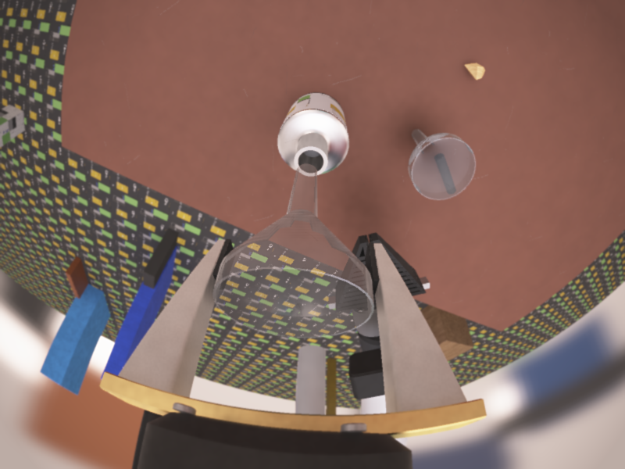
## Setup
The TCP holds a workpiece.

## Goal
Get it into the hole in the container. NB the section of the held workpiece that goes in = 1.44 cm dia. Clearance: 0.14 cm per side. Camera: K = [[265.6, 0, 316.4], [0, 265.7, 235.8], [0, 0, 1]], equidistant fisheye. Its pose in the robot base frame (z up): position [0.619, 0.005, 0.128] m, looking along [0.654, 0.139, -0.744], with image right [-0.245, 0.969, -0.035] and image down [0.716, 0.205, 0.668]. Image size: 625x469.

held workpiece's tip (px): (306, 172)
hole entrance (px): (310, 161)
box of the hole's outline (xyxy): [297, 150, 323, 173]
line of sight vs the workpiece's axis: 35.9°
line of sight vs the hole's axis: 26.1°
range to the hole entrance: 17.7 cm
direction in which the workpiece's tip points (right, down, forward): [0.04, -0.76, 0.65]
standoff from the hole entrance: 29 mm
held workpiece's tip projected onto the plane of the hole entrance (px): (309, 151)
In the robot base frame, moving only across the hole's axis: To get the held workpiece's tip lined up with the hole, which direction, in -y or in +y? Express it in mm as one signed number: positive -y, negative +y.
-2
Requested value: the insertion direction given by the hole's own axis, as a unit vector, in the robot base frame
[0.00, 0.00, -1.00]
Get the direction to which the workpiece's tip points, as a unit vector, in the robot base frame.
[-0.13, -0.03, -0.99]
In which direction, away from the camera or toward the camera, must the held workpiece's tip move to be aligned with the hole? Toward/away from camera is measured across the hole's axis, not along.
away
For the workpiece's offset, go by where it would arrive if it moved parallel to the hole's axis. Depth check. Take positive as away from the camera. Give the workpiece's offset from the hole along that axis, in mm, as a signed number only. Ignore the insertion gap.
-7
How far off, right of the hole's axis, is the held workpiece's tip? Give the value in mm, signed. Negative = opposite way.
-2
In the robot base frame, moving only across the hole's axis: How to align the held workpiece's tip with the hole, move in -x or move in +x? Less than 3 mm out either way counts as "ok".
+x
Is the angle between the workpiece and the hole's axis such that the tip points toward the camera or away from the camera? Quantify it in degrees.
7.4° toward
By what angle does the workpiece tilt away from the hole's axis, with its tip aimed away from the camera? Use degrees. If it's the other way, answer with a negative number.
-7.4
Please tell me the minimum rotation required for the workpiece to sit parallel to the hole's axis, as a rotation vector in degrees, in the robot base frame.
[2, -7, 0]
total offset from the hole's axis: 8 mm
